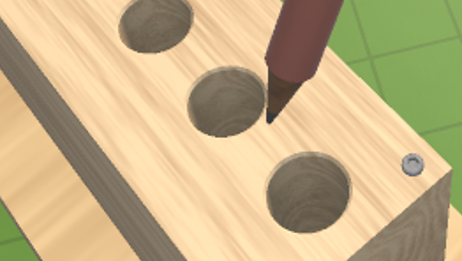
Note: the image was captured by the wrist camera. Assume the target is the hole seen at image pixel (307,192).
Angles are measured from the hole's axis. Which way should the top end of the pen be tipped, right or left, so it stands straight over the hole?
It should be tipped left.

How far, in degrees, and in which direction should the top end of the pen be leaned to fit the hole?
20.0° to the left

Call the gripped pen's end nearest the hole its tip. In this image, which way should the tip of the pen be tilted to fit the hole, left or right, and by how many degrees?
Right, 20.0 degrees

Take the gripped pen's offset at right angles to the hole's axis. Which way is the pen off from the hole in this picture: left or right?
left

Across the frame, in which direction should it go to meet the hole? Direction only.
right

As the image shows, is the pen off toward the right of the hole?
No

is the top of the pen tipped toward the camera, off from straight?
no

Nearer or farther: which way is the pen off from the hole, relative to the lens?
Farther

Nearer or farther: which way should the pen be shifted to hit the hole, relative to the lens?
Nearer
